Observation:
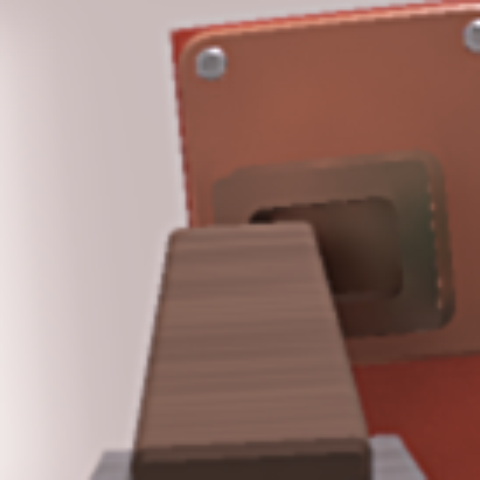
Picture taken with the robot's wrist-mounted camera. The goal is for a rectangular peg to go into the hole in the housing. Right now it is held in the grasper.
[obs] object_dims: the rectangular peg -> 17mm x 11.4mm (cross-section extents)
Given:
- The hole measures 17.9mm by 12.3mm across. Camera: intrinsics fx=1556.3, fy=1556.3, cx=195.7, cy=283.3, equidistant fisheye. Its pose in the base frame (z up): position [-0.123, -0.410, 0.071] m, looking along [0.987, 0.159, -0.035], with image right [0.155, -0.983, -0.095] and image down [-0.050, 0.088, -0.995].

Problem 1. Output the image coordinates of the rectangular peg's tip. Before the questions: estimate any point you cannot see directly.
(242, 271)

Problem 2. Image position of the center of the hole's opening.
(325, 253)

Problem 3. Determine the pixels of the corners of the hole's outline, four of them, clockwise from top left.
(247, 209), (395, 196), (404, 297), (257, 310)

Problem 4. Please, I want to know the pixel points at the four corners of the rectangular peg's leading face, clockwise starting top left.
(174, 233), (306, 227), (309, 308), (179, 314)

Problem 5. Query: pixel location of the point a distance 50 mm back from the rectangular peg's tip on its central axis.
(248, 402)

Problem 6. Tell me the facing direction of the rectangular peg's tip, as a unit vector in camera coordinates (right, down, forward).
[0.02, -0.24, 0.97]

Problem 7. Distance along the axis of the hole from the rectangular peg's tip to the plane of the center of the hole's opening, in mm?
Can't tell exactly when looking along the axis: roughly 0 to 8 mm. A look from the side would settle it.

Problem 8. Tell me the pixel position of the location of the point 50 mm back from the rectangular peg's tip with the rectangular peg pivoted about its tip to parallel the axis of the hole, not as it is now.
(169, 295)

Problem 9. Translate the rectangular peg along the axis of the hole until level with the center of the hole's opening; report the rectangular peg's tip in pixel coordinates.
(247, 269)

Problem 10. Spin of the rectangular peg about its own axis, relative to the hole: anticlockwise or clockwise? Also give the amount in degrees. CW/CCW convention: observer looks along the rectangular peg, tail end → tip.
clockwise, 3°

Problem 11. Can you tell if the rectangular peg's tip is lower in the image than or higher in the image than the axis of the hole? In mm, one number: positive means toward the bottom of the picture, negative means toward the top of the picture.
1.9

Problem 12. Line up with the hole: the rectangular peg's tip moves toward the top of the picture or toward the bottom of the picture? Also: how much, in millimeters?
up, 1.9 mm

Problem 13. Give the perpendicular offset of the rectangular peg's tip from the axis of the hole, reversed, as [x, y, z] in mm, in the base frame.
[0.0, -9.6, 1.0]

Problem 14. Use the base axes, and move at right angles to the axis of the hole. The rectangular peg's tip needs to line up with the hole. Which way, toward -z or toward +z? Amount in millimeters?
+z, 1.0 mm

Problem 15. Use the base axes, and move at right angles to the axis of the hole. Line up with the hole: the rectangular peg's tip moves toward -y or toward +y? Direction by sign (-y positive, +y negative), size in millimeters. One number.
9.6

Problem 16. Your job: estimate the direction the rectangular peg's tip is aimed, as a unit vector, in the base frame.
[0.97, 0.12, 0.20]

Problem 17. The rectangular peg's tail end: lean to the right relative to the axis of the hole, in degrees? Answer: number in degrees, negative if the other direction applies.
8

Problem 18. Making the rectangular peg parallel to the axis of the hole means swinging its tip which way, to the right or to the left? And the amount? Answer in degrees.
right, 8°

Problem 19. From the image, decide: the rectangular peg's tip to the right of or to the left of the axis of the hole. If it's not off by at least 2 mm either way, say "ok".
left

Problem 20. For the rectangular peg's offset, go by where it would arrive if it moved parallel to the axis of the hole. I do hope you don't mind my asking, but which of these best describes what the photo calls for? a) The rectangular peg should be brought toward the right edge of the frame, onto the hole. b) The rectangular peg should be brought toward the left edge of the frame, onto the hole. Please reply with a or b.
a

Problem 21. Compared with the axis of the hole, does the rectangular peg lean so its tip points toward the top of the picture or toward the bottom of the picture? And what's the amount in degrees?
up, 11°
